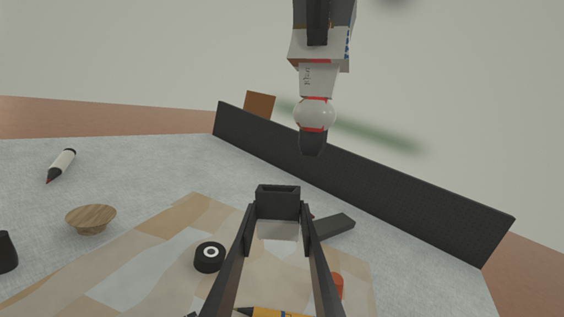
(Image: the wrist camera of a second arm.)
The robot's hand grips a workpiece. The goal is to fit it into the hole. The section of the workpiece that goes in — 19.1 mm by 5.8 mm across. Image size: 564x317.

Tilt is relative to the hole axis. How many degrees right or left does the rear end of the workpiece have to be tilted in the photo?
5° left.
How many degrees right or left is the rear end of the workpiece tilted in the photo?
5° right.
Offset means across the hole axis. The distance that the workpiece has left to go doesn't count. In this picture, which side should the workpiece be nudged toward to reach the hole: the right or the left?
It should be nudged toward the left.
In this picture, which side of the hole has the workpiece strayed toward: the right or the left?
It has strayed toward the right.
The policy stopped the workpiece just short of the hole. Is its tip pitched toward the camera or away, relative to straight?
Its tip is pitched toward the camera.
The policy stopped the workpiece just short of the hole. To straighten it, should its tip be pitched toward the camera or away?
Its tip should be pitched away from the camera.
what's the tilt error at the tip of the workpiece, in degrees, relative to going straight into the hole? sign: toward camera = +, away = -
+10°
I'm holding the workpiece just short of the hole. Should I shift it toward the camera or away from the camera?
I should shift it toward the camera.
